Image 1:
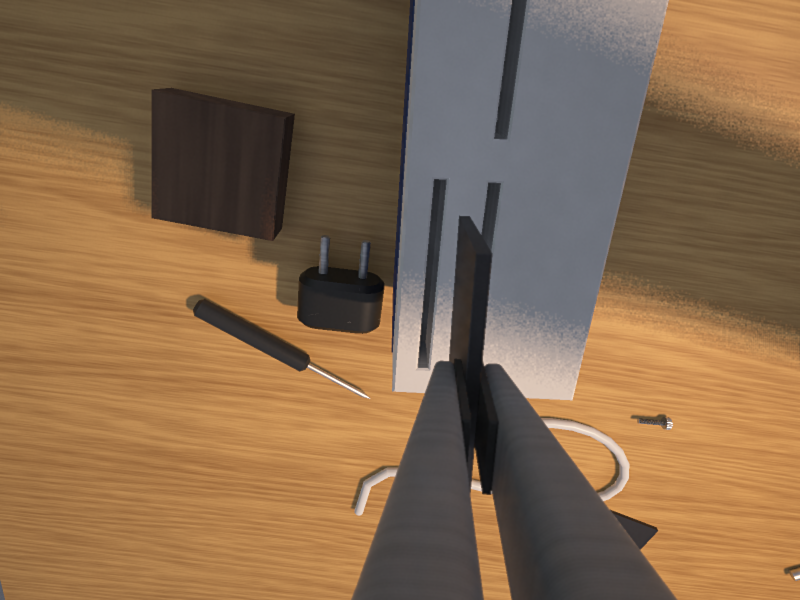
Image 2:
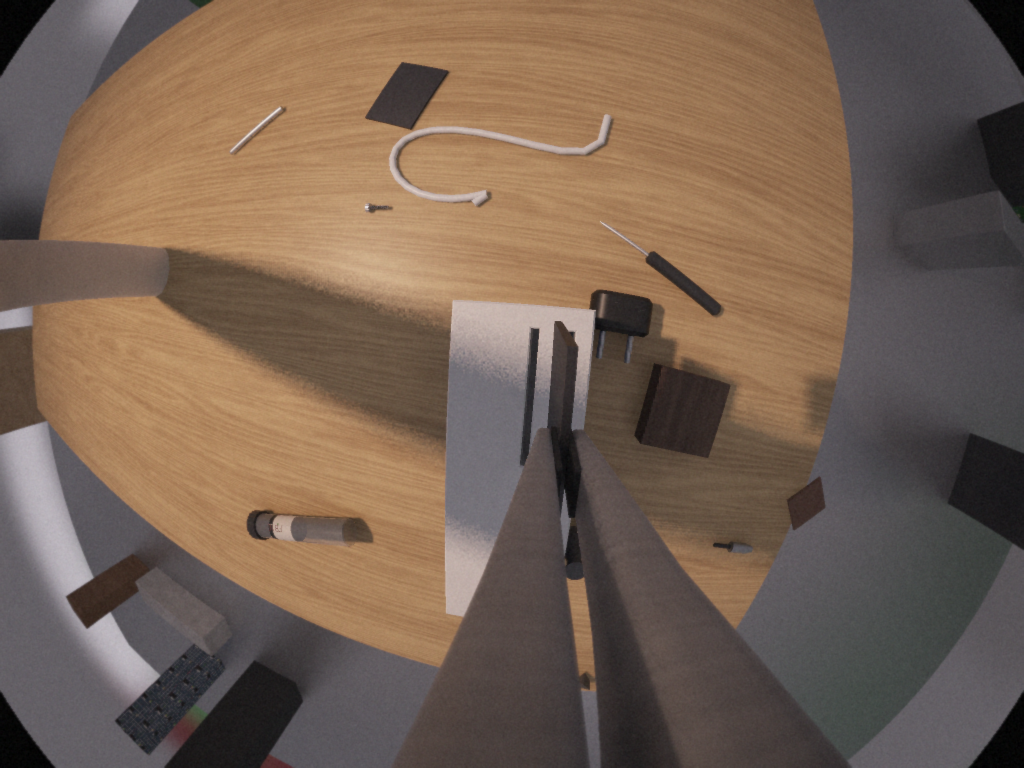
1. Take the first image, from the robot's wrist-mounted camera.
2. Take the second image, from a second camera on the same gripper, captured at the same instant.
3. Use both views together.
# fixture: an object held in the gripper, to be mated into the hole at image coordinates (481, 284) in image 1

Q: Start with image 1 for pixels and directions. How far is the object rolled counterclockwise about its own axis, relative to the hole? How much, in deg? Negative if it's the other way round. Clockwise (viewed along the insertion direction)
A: 2

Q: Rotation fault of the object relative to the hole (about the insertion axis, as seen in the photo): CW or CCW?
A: CCW

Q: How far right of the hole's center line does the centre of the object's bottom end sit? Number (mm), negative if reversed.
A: -10.7

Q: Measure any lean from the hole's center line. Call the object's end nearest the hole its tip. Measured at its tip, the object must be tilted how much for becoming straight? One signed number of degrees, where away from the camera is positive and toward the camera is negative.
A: -8°

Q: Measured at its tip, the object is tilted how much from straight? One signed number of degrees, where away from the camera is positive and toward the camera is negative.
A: +8°

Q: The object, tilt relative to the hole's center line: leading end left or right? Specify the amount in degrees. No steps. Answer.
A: 1° right
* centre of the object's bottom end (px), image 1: x=455, y=329
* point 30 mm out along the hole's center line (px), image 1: x=498, y=329
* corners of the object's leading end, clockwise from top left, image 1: x=458, y=215, x=469, y=216, x=453, y=430, x=443, y=429
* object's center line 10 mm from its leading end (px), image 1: x=458, y=343
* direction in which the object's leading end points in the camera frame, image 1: [0.05, -0.29, 0.96]
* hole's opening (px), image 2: x=529, y=400
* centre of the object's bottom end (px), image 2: x=552, y=403
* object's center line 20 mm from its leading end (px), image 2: x=555, y=423
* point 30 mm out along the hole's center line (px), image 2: x=524, y=416
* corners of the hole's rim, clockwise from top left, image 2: x=531, y=328, x=539, y=328, x=527, y=466, x=519, y=465
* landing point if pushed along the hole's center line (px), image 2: x=552, y=392
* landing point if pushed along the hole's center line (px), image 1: x=448, y=296

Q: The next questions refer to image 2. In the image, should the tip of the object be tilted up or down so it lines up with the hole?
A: down

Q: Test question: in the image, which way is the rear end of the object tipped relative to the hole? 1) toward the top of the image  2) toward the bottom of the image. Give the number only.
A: 2
